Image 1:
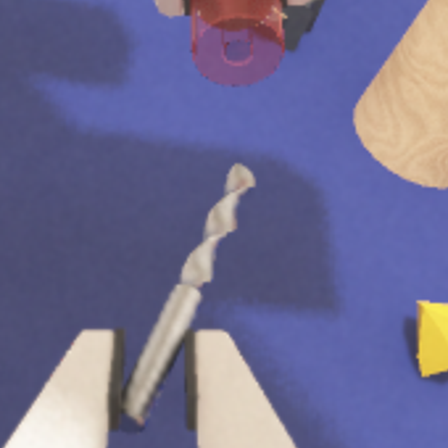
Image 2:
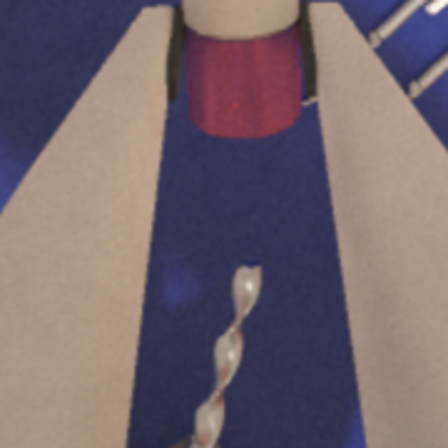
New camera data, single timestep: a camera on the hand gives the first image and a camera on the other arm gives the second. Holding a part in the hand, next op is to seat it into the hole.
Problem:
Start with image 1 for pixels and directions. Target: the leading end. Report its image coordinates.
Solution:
(244, 174)
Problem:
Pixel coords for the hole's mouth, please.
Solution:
(237, 53)
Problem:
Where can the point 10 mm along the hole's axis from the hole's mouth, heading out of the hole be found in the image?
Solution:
(240, 94)
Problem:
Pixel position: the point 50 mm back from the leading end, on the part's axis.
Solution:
(135, 404)
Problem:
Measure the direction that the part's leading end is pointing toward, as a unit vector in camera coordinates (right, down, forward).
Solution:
[0.32, -0.66, 0.68]
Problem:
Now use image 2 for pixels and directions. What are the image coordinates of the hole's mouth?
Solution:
(244, 113)
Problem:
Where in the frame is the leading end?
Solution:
(251, 264)
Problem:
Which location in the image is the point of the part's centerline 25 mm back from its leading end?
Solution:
(209, 415)
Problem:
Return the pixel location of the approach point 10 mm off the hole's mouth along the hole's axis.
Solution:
(247, 174)
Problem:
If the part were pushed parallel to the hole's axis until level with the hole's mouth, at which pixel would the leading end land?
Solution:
(245, 109)
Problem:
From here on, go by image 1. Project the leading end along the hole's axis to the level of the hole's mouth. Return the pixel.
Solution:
(238, 59)
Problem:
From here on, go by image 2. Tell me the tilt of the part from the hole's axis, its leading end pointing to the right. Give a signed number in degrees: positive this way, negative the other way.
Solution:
+17
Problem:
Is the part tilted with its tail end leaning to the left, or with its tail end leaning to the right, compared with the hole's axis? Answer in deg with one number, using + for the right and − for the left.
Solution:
-17
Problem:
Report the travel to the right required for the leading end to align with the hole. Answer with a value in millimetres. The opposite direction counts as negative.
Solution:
-0.1
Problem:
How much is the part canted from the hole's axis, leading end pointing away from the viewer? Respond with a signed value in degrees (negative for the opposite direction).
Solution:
+13
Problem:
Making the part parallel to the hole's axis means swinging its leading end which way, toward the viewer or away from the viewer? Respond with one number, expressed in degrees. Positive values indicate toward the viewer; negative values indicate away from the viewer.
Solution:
+13
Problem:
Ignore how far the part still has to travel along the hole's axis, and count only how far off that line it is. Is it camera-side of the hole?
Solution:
No.
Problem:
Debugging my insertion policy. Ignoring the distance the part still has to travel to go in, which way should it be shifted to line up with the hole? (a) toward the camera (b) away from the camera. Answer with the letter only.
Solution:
a
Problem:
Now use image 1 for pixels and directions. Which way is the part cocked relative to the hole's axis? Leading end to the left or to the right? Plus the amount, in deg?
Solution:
Right, 17°
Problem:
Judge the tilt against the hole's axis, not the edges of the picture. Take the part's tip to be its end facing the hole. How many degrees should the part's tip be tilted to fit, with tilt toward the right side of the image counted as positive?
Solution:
-17°
